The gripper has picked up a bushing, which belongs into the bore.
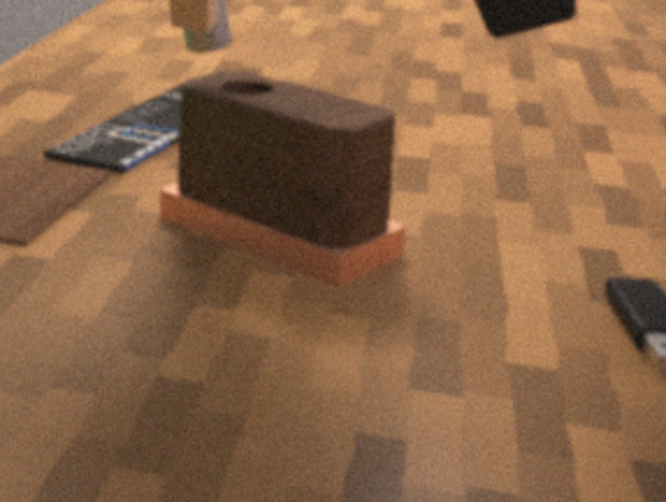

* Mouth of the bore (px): [246, 87]
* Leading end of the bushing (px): [209, 44]
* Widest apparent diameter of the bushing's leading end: 47 px
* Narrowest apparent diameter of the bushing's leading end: 16 px
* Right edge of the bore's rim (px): [273, 88]
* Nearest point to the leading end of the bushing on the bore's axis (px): [248, 48]
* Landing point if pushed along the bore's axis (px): [208, 82]
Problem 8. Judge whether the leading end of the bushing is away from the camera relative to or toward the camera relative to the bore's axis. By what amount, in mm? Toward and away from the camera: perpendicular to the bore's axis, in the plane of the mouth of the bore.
Can't tell exactly from this view: probably between 2.0 mm toward and 10.0 mm away. A closer look or another angle would help.
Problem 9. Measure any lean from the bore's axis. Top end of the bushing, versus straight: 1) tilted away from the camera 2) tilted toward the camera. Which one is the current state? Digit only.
2
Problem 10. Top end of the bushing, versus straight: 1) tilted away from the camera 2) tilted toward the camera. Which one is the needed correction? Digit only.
1
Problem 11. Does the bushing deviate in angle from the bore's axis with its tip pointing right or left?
Right
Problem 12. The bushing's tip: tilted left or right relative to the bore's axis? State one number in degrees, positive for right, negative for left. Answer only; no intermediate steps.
12
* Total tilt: 14 degrees
